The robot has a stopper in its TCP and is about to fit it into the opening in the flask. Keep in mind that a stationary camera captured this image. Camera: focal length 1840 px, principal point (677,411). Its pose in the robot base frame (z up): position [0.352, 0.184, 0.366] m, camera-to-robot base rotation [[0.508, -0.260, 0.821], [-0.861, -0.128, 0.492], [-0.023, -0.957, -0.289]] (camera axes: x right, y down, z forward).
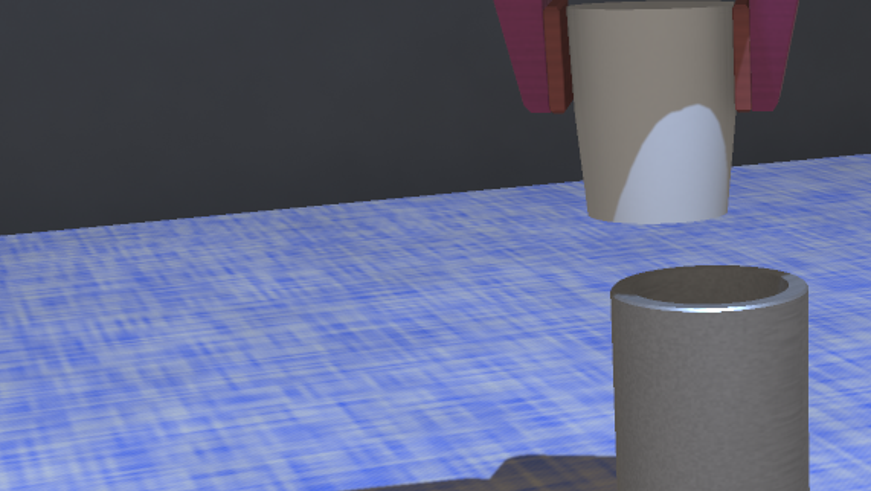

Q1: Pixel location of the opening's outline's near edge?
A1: (710,304)

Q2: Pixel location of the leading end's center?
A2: (657,212)

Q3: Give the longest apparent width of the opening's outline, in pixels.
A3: 159

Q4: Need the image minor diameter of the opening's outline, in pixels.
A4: 36

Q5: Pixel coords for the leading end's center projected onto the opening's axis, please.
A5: (708,212)

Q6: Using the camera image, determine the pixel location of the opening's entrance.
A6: (709,285)

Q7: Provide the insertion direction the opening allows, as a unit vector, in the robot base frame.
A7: [0.00, 0.00, -1.00]

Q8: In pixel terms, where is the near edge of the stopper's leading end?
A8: (657,223)

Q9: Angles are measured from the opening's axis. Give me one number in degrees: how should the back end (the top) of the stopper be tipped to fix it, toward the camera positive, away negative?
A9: +2°

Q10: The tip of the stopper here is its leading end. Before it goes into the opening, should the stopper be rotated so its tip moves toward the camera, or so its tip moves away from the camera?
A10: It should be rotated so its tip moves away from the camera.

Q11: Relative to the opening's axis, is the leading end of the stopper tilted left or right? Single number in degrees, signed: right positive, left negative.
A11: 0

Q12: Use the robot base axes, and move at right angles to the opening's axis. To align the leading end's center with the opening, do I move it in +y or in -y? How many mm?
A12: 7 mm -y

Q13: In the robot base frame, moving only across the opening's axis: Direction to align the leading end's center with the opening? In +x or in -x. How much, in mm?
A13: 3 mm +x

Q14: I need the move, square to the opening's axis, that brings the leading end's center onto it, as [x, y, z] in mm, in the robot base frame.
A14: [3.2, -6.7, 0.0]

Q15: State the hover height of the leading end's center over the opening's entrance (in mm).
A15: 11

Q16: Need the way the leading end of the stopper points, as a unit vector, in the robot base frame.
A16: [-0.03, -0.01, -1.00]

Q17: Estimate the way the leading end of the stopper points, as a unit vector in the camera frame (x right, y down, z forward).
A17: [0.02, 0.97, 0.26]

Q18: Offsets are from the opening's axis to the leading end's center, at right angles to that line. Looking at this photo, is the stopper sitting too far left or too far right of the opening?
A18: It's sitting too far left.

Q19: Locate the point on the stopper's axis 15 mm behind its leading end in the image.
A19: (655,109)
